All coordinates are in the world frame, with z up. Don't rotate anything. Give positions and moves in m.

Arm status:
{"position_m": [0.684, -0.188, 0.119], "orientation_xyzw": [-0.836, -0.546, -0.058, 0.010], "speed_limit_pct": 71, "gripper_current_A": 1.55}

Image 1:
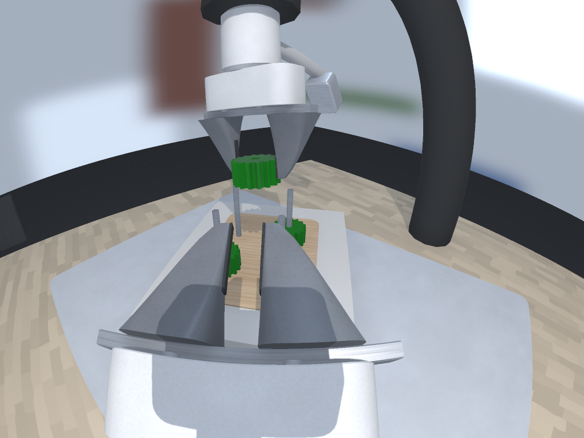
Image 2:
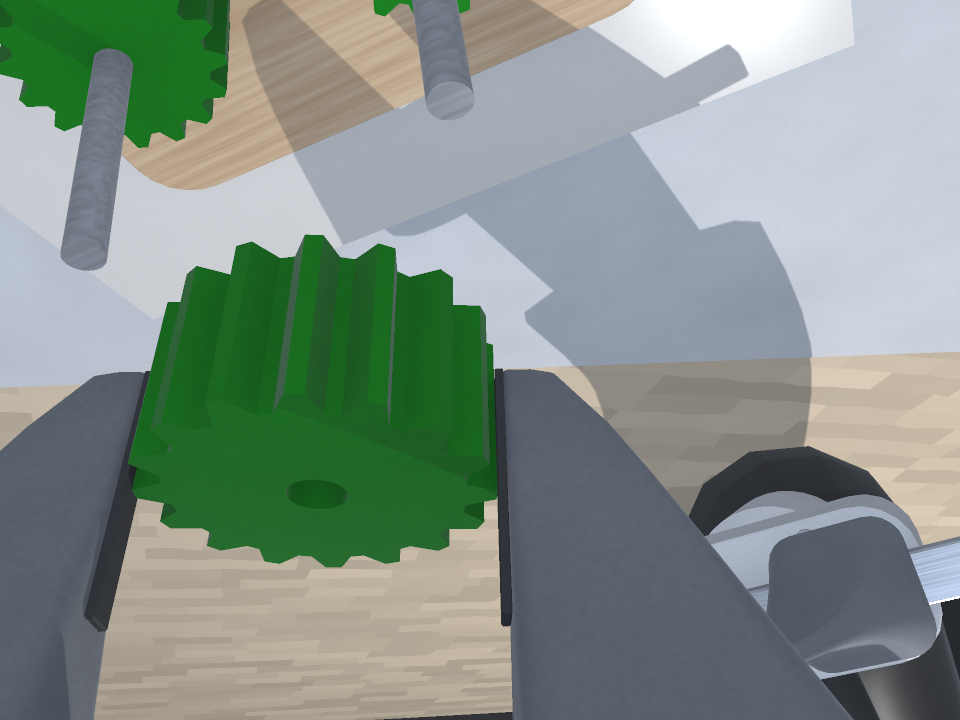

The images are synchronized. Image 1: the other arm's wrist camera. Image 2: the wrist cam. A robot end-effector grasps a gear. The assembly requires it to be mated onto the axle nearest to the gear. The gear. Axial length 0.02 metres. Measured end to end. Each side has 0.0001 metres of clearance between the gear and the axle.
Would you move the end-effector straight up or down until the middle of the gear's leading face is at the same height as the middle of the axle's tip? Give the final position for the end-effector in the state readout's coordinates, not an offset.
[0.684, -0.188, 0.088]
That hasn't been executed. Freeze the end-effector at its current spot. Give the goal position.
[0.684, -0.188, 0.119]
